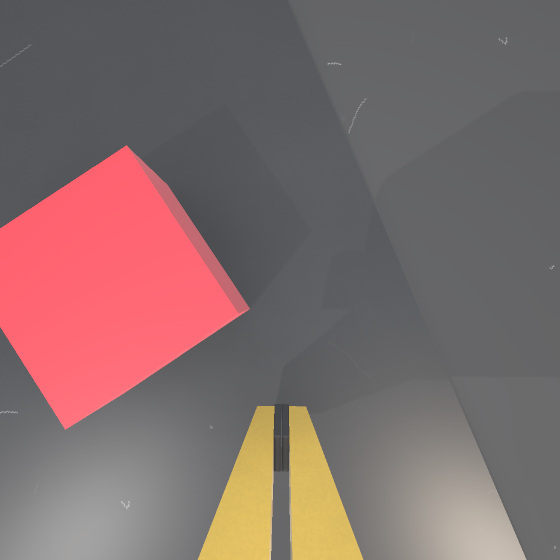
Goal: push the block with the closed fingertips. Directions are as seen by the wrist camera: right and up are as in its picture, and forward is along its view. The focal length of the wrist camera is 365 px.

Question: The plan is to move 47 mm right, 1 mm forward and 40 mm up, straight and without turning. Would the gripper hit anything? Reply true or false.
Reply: false
